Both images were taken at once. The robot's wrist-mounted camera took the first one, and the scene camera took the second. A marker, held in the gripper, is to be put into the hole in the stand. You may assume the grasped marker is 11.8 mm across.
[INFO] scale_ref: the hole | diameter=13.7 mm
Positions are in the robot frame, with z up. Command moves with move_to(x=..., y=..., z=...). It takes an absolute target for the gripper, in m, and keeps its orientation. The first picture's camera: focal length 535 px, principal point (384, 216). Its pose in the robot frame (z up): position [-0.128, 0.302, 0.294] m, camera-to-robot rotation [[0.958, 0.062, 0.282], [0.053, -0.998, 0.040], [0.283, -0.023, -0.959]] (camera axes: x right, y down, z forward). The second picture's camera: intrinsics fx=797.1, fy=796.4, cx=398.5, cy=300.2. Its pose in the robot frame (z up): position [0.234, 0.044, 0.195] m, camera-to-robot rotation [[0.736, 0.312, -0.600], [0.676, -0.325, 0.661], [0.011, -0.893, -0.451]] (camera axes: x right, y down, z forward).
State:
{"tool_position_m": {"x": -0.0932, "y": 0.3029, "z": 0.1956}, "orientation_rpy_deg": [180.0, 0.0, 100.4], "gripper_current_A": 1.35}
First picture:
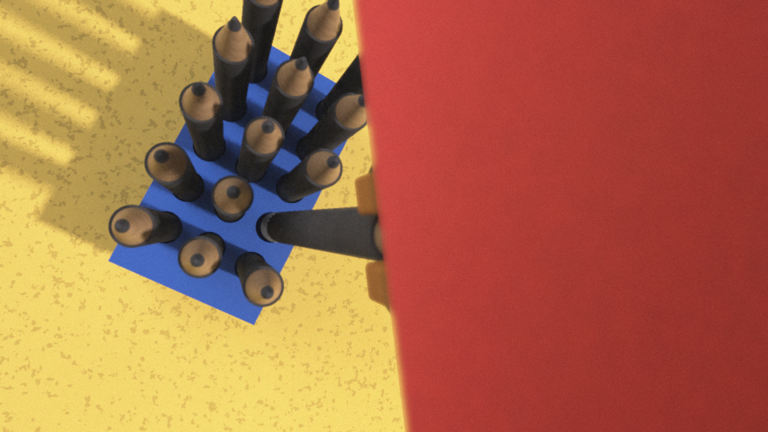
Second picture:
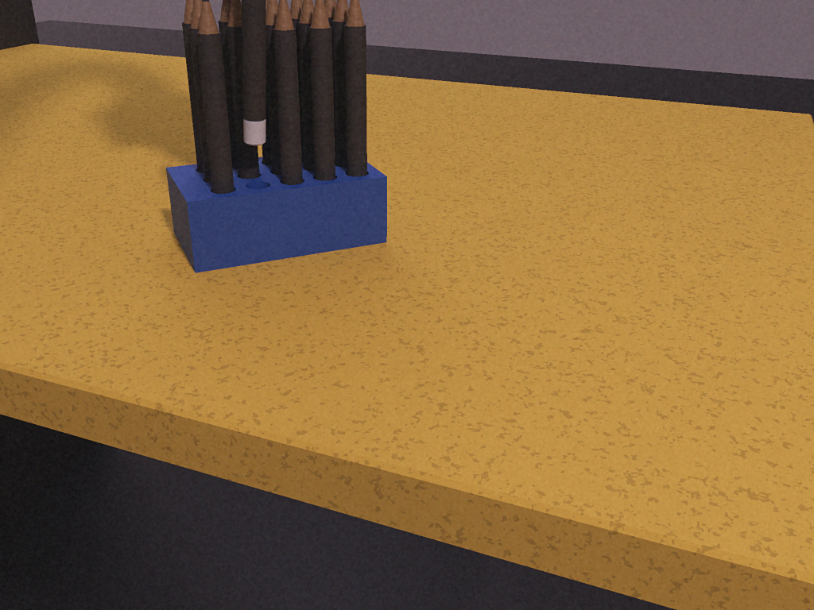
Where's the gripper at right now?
{"x": -0.0932, "y": 0.3029, "z": 0.1956}

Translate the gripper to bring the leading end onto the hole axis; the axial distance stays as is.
move_to(x=-0.0928, y=0.3029, z=0.1956)

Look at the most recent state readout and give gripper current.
1.35 A
